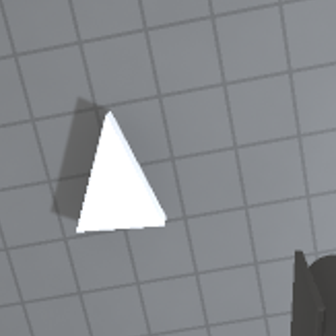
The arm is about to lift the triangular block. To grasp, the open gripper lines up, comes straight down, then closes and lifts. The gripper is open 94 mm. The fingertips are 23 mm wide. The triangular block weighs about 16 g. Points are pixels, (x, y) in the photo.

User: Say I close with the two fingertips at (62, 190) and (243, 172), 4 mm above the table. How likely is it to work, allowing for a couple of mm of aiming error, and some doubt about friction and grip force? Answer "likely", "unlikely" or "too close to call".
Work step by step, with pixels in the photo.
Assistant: Way in: clear.
The fingers overlap it by 9 mm from their tips.
Width at the pads: 39 mm
Once gripped, the pads press on it about 20° from head-on.
Weight: about 16 g
Center of mass: (117, 188), 1 mm horizontally from the middle of where it's gripped
The pads can hold that.
Answer: likely
